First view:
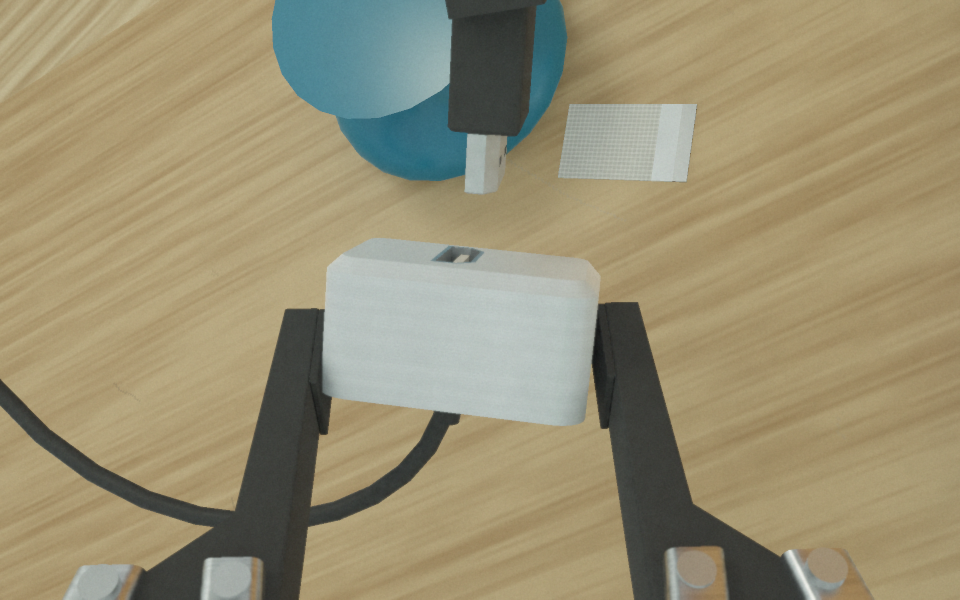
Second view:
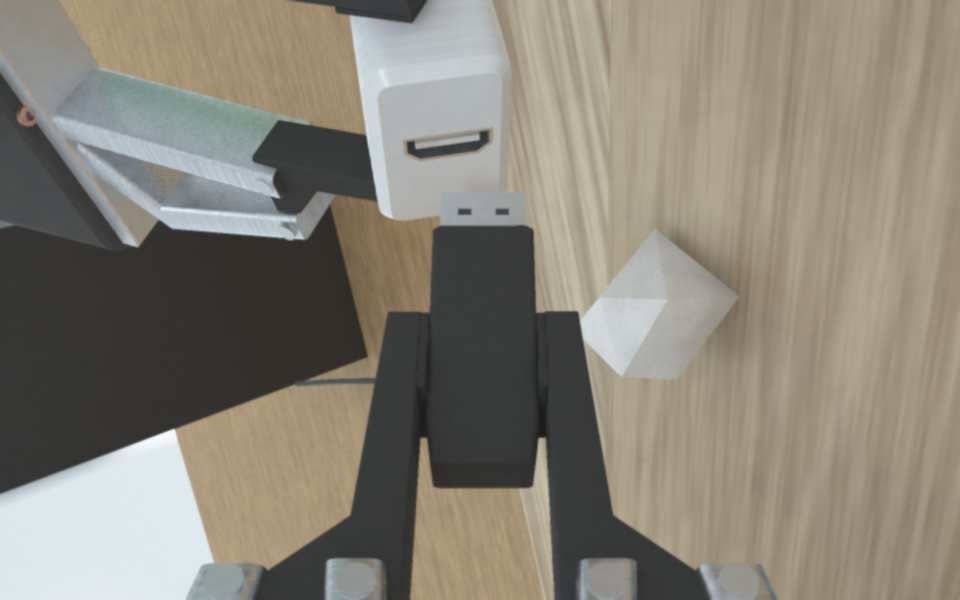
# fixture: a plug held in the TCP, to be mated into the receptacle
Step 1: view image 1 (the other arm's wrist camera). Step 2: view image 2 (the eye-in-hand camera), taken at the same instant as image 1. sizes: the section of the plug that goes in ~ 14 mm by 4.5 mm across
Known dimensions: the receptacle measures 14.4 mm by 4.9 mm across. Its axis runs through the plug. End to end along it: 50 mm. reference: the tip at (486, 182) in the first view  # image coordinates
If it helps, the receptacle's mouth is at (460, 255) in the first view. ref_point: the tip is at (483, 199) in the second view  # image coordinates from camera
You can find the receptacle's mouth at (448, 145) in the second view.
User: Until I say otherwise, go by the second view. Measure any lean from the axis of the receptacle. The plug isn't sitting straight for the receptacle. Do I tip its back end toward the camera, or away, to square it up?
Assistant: Away
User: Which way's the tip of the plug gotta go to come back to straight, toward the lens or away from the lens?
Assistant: Toward
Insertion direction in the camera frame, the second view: [-0.19, -0.83, 0.53]
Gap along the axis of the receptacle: 11 mm
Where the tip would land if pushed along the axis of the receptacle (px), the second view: (471, 151)
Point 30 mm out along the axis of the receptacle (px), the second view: (481, 288)
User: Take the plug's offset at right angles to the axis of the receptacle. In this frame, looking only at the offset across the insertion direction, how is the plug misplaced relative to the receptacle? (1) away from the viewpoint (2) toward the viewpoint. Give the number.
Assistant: 1
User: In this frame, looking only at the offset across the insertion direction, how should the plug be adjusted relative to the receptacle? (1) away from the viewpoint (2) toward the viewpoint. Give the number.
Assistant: 2
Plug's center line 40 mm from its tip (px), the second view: (482, 414)
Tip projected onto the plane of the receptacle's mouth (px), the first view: (480, 253)
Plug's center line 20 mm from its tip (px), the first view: (494, 46)
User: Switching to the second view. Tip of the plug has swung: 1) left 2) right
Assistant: 2
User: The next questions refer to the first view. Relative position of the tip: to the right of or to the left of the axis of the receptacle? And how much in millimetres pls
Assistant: Right, 3 mm
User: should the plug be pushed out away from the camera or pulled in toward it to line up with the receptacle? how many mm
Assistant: pulled in toward the camera, 4 mm
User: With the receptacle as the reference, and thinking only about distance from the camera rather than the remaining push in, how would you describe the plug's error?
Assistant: Further from the camera than the target
